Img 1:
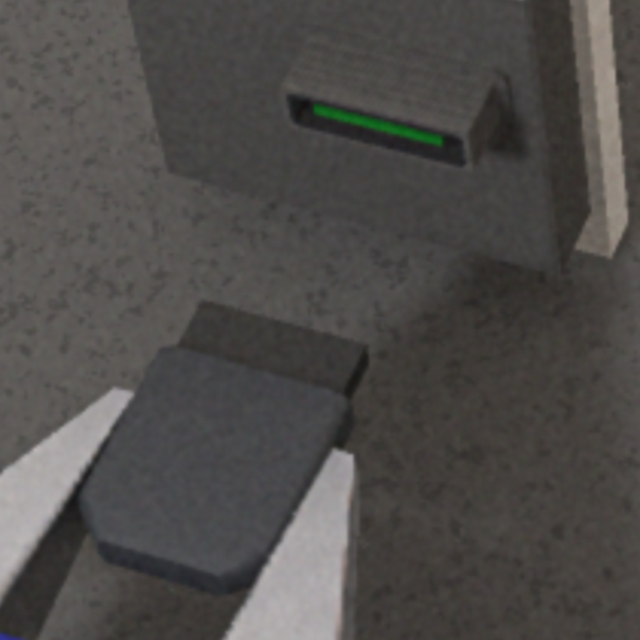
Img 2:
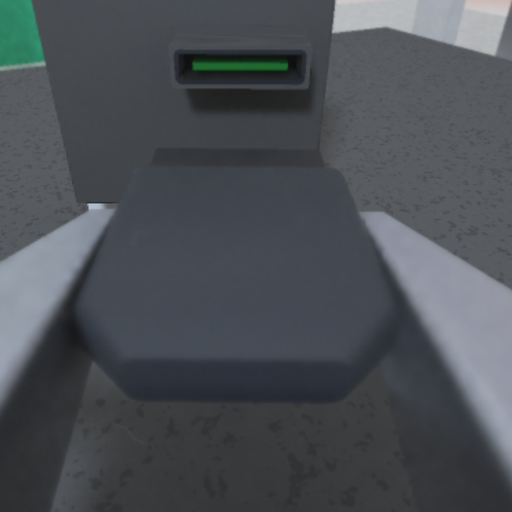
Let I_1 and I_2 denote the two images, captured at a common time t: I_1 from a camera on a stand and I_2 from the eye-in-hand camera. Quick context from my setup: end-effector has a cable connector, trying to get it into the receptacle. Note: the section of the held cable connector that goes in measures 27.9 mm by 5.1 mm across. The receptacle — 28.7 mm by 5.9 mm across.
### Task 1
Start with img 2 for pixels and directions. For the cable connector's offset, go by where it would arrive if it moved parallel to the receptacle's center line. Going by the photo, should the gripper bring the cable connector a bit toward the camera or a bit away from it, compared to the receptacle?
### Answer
A bit toward the camera, 6.0 mm.
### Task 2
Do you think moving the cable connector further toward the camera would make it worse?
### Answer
No
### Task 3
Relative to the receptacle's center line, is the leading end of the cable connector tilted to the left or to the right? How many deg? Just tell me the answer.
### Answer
0°
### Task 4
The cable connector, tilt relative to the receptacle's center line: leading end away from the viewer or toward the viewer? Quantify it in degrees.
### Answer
Away, 1°
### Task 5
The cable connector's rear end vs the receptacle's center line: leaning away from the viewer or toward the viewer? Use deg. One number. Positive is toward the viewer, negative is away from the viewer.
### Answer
1
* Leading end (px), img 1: [286, 331]
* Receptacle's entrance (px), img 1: [375, 130]
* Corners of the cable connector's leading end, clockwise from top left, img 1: [202, 298], [367, 343], [370, 363], [206, 318]
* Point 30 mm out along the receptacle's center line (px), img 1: [300, 271]
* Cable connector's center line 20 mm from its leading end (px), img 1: [233, 431]
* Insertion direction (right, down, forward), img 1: [0.36, -0.70, 0.62]
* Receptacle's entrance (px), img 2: [240, 67]
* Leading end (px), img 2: [237, 161]
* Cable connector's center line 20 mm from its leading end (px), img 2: [237, 225]
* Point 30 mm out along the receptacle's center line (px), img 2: [238, 113]
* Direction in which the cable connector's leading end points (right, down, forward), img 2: [0.01, -0.55, 0.84]
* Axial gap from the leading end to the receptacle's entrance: 37.3 mm
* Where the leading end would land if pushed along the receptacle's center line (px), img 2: [239, 92]
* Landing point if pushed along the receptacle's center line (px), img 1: [379, 154]
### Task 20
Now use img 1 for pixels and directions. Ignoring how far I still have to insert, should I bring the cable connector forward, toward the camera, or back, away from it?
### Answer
I should bring it forward.
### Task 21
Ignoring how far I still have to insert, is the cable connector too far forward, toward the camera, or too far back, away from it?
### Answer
It's too far back.
